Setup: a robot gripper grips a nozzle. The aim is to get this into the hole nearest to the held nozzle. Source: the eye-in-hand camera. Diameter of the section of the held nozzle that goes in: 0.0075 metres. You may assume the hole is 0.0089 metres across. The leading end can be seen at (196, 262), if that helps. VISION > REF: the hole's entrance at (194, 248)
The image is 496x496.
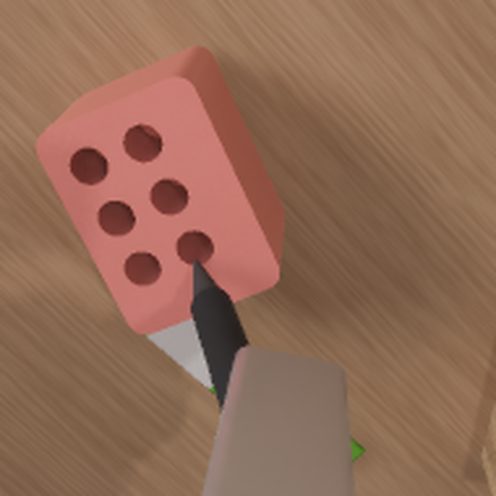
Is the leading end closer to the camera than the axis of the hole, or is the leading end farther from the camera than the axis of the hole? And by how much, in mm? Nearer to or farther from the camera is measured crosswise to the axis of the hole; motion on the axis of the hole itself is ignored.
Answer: 3 mm farther
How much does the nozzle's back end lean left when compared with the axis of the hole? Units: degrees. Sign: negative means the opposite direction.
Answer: -15
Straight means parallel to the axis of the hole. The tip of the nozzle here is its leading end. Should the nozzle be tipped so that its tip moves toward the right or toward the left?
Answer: Its tip should move toward the right.
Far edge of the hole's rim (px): (189, 264)
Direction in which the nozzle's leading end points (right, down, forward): [-0.22, -0.37, 0.90]
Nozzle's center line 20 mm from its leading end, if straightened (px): (185, 298)
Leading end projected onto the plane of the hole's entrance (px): (196, 262)
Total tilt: 15°
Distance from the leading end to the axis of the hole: 4 mm
